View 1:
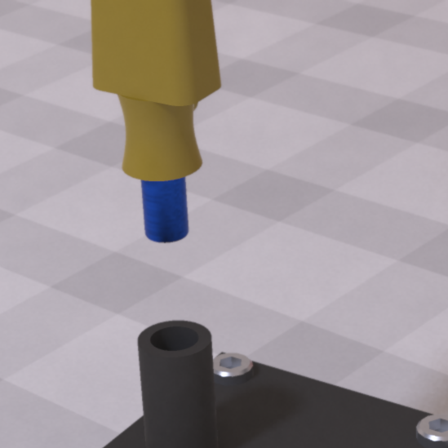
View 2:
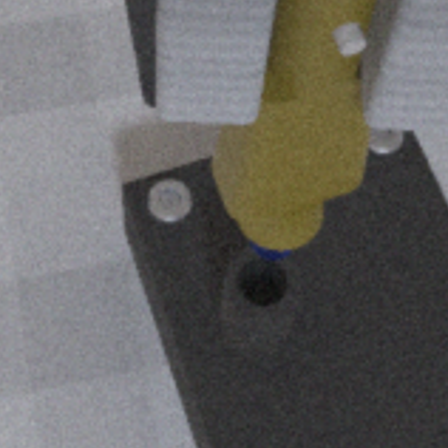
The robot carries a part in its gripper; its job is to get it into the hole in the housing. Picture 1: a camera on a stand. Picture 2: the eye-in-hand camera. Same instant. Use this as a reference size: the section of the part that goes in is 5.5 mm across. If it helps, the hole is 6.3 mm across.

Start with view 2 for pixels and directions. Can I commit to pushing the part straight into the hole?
Yes. It's lined up and straight, so push it straight in.
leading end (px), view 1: (167, 233)
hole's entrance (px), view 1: (174, 338)
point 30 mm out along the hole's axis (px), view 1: (159, 124)
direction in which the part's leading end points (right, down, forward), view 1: [0.08, 0.89, 0.45]
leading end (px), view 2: (272, 238)
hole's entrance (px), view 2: (262, 281)
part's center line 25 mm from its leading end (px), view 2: (291, 149)
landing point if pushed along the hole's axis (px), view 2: (262, 281)
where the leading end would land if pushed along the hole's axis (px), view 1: (174, 338)
